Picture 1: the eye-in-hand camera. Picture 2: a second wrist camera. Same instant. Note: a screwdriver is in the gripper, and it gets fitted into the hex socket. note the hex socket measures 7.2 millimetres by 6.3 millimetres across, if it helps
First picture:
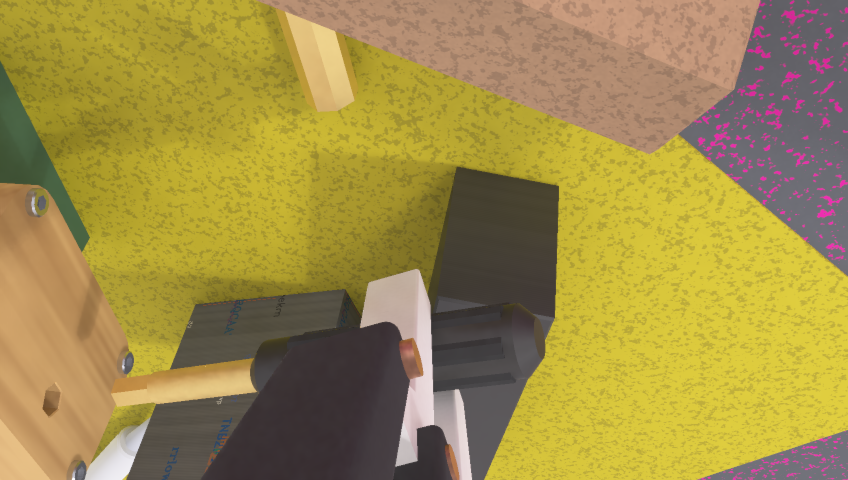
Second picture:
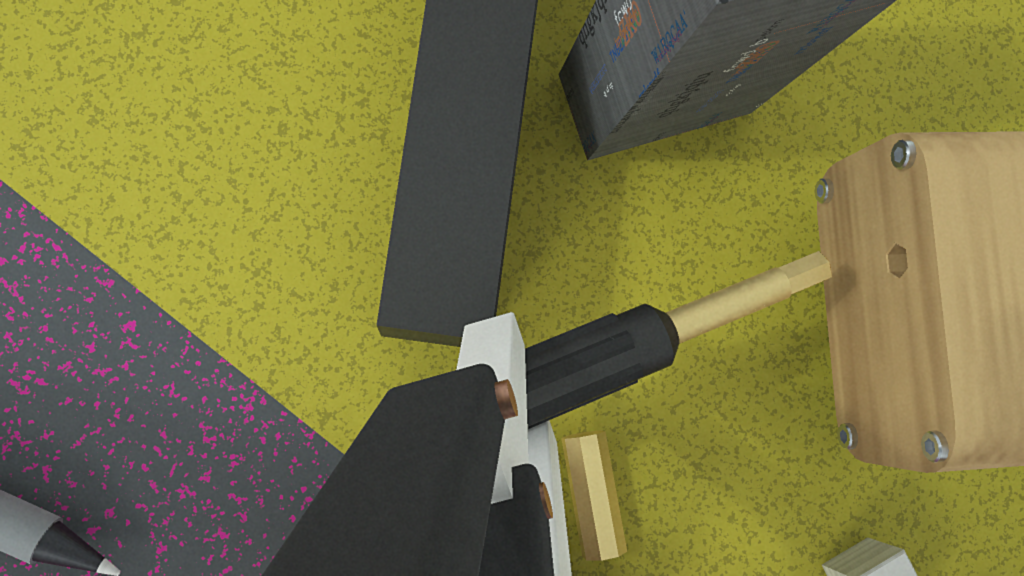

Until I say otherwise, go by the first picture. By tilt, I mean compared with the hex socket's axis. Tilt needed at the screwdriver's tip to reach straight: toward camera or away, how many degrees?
Toward, 17°
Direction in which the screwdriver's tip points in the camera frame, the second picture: [0.92, -0.36, 0.16]
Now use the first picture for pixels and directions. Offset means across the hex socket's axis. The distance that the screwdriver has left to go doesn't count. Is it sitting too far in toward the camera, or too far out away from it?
Too far out away from it
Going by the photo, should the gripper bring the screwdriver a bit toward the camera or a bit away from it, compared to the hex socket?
A bit toward the camera, 1.7 mm.
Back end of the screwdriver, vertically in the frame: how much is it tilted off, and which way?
10°, up
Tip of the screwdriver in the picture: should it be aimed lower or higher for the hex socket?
higher
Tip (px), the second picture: (823, 265)
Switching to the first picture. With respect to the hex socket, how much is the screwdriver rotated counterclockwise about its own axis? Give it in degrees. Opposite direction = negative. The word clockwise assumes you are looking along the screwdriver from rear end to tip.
-24
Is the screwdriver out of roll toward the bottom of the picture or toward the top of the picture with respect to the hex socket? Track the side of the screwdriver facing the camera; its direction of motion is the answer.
Up
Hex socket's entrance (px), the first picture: (52, 399)
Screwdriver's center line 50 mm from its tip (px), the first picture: (322, 366)
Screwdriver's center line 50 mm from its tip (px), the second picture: (605, 356)
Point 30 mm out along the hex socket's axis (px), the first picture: (184, 412)
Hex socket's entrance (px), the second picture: (896, 261)
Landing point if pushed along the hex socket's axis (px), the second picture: (886, 263)
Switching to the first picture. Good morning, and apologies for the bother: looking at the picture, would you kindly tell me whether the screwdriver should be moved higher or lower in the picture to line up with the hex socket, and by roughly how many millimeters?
Lower, by 2.9 mm
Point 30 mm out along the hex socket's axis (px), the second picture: (758, 265)
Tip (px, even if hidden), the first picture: (120, 392)
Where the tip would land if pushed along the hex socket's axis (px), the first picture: (59, 386)
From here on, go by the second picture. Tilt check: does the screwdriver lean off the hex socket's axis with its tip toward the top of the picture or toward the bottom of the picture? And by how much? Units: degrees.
Up, 19°
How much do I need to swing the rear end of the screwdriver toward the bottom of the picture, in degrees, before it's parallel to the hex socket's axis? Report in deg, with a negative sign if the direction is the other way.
-19
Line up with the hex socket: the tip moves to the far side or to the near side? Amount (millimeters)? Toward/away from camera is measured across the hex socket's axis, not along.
Near side, 3.4 mm
